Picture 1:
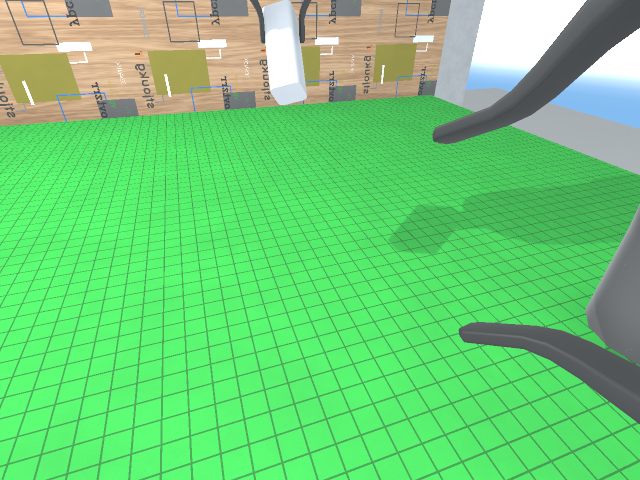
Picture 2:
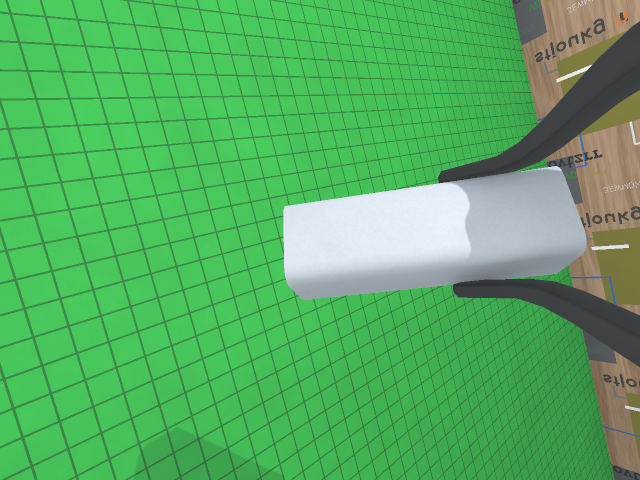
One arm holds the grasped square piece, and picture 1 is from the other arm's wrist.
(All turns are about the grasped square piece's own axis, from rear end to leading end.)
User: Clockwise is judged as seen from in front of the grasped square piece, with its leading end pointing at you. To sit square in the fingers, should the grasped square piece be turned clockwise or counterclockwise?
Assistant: Clockwise
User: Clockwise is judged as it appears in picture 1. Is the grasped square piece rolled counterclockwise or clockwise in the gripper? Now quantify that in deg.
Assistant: 22° counterclockwise
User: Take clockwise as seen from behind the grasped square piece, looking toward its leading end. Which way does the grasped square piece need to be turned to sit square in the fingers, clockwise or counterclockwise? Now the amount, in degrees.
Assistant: 22° counterclockwise
